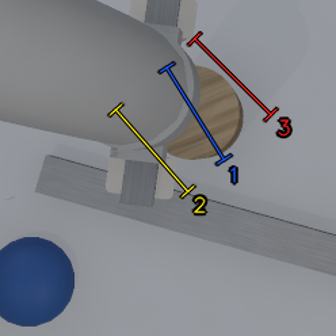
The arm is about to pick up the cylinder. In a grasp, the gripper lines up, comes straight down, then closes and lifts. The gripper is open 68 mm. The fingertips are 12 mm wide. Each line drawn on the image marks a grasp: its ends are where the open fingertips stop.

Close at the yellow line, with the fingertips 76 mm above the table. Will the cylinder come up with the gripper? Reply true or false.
false
